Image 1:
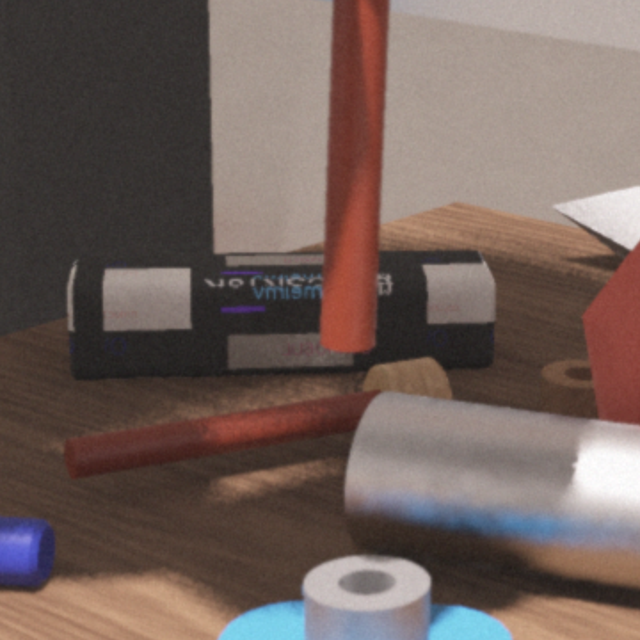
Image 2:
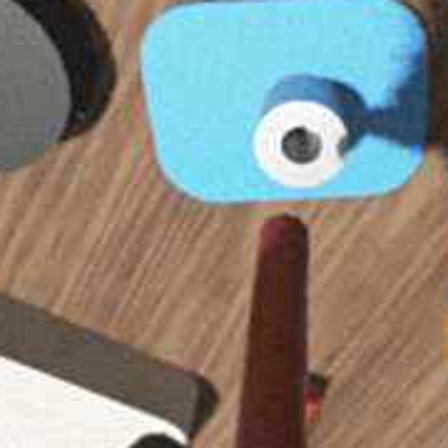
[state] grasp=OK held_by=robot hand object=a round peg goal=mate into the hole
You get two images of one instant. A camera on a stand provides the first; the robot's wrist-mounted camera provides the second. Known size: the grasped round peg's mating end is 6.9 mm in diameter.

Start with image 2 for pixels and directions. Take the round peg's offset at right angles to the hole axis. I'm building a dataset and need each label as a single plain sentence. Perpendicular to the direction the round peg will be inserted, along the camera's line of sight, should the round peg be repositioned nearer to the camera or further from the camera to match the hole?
It should be repositioned further from the camera.

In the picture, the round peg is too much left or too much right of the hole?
Too much left

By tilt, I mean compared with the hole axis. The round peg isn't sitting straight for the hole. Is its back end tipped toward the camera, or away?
Away

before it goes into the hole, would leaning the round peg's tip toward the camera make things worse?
yes
